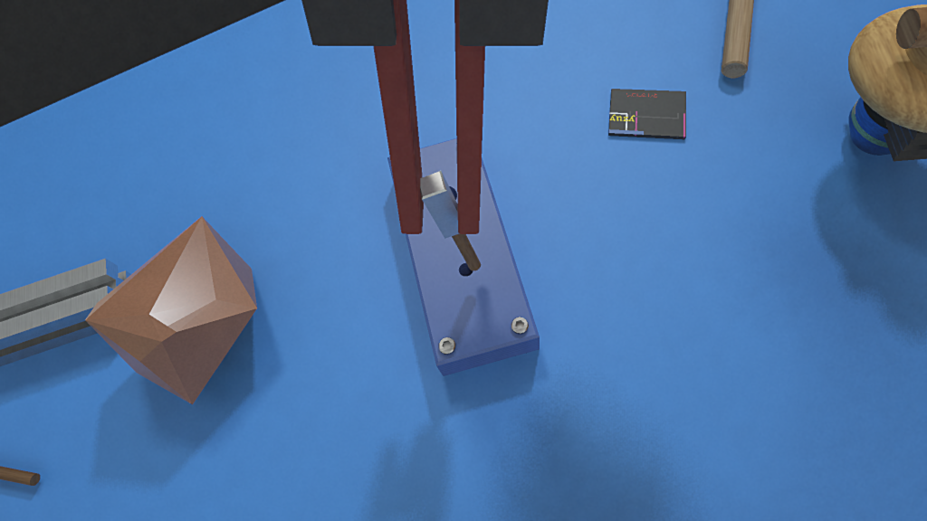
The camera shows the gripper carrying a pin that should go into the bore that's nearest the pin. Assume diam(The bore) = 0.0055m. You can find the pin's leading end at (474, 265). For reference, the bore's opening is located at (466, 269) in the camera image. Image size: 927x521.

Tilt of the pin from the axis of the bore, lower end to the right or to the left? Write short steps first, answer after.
Lower end at (474, 265)
50 mm back along its center line: (432, 186)
If it were straight, that would be at (456, 193)
The difference has a component of 21.5 px to the left
At about 3.59 px/mm, that's 21.5 / 3.59 = 6.0 mm
Its upper end leans asin(6.0 / 50) = 7° that way, so its lower end points to the right
=> Right
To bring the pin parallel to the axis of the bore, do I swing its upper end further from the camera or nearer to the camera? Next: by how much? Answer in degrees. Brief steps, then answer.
Lower end at (474, 265)
50 mm back along its center line: (432, 186)
If it were straight, that would be at (456, 193)
The difference has a component of 13.4 px further from the camera
At about 3.06 px/mm, that's 13.4 / 3.06 = 4.4 mm
Its upper end leans asin(4.4 / 50) = 5° that way, so its lower end points nearer to the camera
=> Nearer, 5 degrees
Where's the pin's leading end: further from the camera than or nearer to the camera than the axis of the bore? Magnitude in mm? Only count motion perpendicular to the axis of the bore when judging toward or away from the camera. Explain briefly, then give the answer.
Lower end at (474, 265), bore at (466, 269)
Gap along the axis ≈ 9.7 mm
Pushed straight in, it lands at (477, 275)
Its miss has a component of 9.0 px nearer to the camera
Scale that way ≈ 2.47 px/mm
Offset = 9.0 / 2.47 = 3.6 mm
=> Nearer, 3.6 mm
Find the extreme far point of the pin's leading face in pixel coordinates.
(473, 260)
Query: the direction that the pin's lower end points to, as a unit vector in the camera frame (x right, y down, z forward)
[0.25, 0.45, 0.86]
